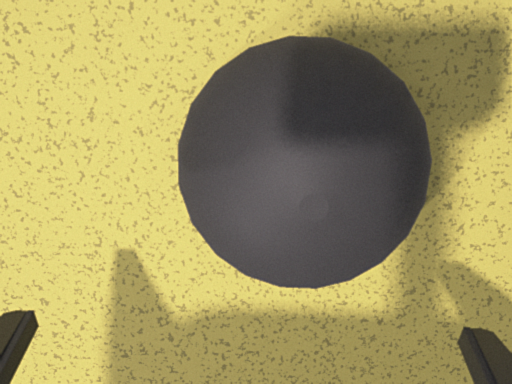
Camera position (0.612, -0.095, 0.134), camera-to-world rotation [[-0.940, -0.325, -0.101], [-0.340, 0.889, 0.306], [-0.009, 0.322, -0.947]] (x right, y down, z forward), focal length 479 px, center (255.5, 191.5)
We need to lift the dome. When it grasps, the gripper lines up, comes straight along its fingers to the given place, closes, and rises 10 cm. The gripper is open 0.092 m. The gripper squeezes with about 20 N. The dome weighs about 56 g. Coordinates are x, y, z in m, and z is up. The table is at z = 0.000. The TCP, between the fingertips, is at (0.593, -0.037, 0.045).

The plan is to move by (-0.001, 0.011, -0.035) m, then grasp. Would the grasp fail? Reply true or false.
true

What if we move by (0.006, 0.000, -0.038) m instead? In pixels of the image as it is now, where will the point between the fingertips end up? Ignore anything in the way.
(231, 242)

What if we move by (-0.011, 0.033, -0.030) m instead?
(249, 366)
